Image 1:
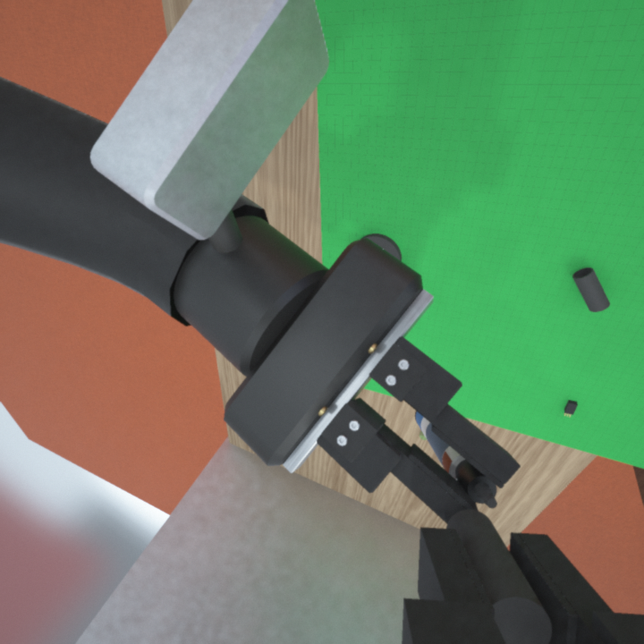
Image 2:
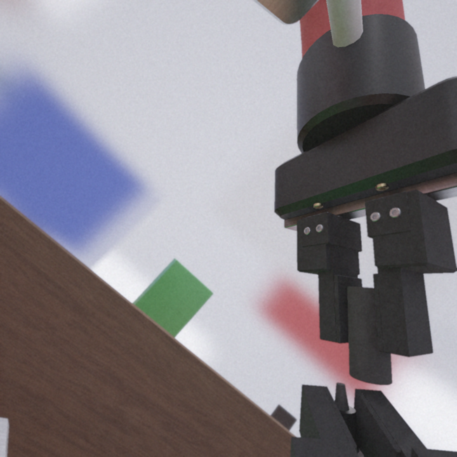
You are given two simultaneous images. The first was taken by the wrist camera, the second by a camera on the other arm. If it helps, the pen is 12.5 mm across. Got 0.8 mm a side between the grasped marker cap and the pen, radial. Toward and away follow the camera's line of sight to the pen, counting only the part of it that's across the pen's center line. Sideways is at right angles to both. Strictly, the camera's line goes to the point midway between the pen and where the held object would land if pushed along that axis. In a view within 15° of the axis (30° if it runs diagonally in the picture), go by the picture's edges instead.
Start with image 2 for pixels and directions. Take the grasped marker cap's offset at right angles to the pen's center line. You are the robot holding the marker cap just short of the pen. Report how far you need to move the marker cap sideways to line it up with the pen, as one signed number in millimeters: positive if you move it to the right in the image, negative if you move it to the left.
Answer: -12.1 mm
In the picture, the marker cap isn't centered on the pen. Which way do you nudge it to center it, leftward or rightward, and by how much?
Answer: Leftward, 12.1 mm
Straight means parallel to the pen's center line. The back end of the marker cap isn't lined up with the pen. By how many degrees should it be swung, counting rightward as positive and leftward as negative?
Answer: -2°
